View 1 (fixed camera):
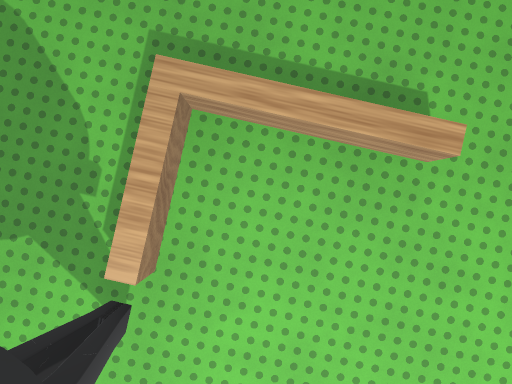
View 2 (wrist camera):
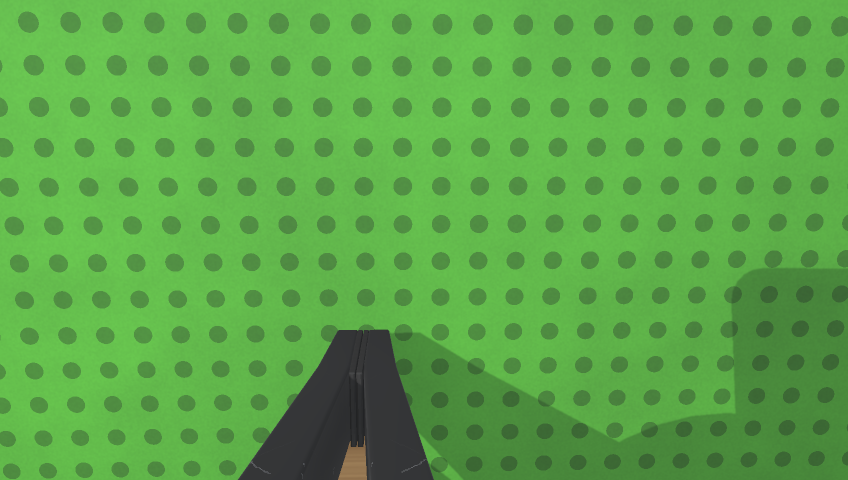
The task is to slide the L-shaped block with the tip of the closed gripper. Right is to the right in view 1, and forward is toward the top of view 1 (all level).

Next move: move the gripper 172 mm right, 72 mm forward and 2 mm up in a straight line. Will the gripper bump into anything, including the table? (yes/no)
no
